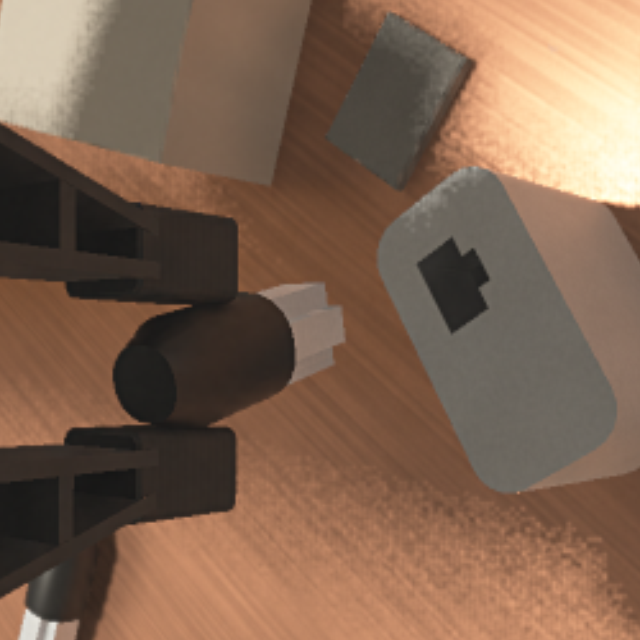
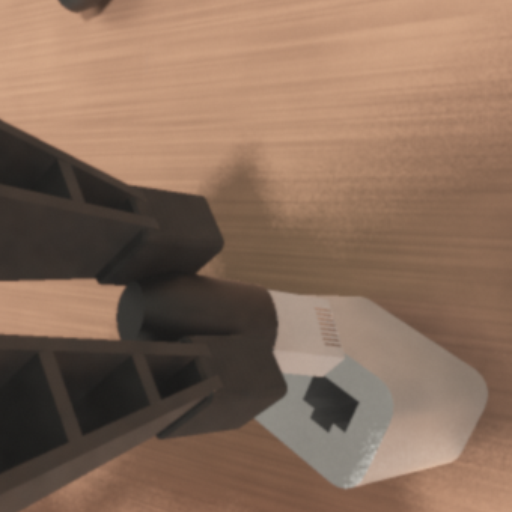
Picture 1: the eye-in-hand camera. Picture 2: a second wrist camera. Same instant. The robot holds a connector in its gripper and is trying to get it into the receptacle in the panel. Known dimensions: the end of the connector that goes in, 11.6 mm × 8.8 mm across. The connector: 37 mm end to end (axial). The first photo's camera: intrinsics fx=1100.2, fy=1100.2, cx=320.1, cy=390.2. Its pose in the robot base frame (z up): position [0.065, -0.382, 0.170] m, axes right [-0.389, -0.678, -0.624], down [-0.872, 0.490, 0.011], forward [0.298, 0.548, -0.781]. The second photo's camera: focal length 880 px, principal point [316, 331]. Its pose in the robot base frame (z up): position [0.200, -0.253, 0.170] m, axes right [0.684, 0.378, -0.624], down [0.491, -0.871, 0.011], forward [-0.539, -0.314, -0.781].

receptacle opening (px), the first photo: [451, 285]
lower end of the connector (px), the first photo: [309, 324]
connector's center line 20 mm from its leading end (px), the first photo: [230, 353]
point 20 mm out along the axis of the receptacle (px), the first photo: [368, 275]
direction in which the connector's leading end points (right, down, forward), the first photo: [0.49, -0.23, 0.84]
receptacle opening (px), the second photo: [330, 400]
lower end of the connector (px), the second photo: [326, 338]
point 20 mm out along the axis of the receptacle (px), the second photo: [260, 409]
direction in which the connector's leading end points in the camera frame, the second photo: [0.79, 0.11, 0.61]
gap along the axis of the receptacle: 13.7 mm
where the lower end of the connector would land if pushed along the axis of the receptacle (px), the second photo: [372, 337]
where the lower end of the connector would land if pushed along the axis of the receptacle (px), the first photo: [367, 327]
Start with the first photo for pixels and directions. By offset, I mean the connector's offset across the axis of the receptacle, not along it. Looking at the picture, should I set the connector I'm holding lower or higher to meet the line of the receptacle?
higher
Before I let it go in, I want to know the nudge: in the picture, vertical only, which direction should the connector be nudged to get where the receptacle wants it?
Up
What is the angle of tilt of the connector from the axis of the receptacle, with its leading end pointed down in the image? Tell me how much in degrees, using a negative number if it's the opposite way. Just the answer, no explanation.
-12
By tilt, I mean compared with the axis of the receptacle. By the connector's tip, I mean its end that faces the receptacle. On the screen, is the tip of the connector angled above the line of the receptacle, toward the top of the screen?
Yes
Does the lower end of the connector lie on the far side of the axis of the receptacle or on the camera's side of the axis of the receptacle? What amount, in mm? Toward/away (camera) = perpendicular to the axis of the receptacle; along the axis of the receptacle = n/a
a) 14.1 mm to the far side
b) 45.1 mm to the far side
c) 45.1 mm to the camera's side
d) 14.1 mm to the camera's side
a
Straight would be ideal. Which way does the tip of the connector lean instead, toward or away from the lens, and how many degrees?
Away from the lens, 10°
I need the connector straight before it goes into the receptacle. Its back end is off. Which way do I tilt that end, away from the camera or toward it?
Away from the camera.
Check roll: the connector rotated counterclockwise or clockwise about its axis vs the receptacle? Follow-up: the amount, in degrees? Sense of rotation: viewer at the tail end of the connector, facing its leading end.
31 deg clockwise
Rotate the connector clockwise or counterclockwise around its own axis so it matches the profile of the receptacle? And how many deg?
31 deg counterclockwise
